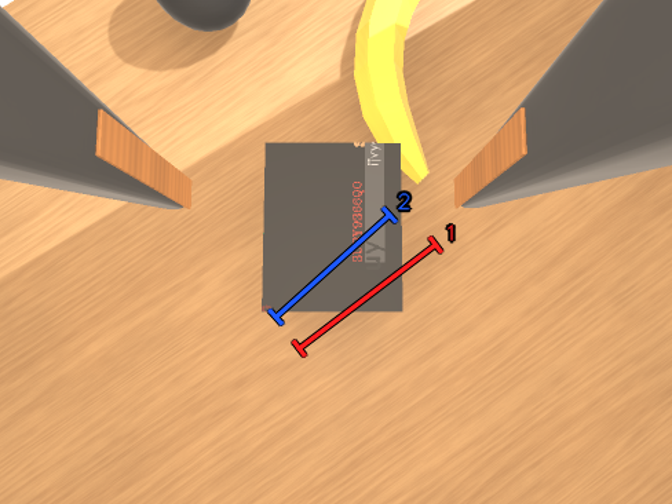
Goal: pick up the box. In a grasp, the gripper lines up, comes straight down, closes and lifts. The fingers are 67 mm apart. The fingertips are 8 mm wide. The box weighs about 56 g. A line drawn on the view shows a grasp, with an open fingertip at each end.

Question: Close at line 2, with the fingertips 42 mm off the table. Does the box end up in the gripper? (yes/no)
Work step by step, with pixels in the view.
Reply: Open fingertips: (275, 317) and (389, 215)
Way in: a finger hits the box at (391, 192).
Answer: no
